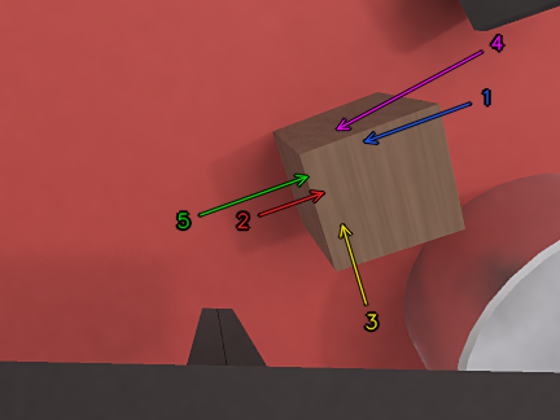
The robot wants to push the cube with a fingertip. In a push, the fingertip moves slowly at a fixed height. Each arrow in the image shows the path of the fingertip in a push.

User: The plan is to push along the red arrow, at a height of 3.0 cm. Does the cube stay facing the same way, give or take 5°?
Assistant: Yes

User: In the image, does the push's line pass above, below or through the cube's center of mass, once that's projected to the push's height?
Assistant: Through it

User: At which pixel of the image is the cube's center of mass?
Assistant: (358, 174)

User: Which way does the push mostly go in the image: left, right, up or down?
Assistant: right

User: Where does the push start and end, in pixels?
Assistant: From (259, 215) to (322, 193)
